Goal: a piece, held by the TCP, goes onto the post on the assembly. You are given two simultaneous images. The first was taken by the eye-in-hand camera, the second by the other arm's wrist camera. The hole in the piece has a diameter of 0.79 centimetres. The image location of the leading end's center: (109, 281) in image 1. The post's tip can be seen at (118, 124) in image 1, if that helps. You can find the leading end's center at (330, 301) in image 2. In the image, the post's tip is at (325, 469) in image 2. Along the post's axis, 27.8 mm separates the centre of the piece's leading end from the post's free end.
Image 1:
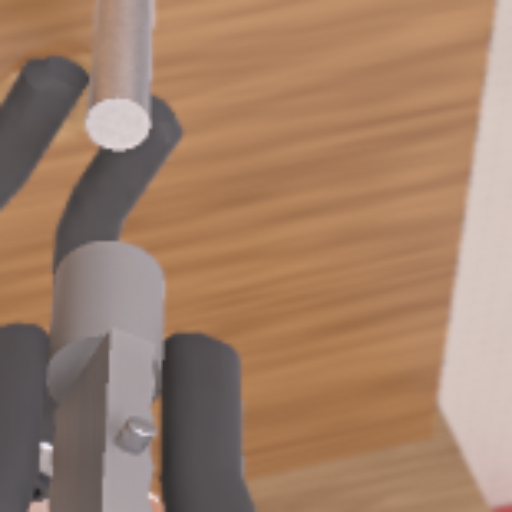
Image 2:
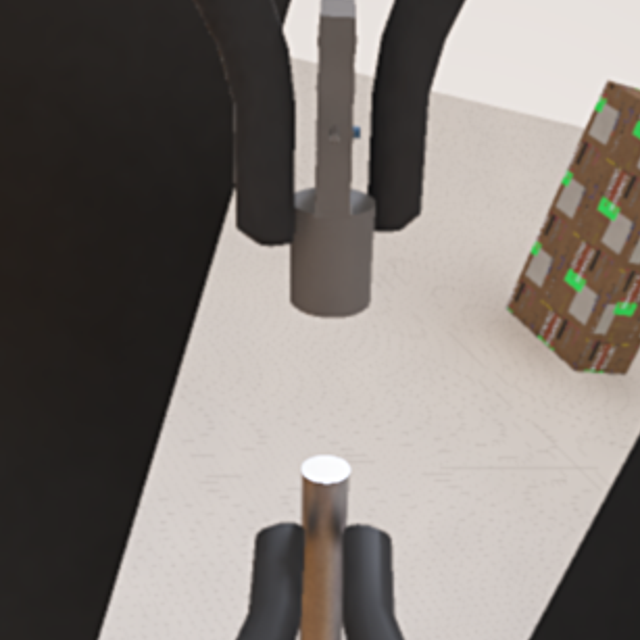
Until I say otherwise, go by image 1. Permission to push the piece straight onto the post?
Yes. It's lined up and straight, so push it straight on.
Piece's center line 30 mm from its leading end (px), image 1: (97, 497)
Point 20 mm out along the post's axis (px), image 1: (112, 234)
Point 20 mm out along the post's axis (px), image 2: (328, 351)
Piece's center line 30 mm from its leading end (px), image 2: (336, 82)
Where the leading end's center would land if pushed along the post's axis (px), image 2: (325, 469)
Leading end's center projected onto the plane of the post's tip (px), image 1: (118, 124)
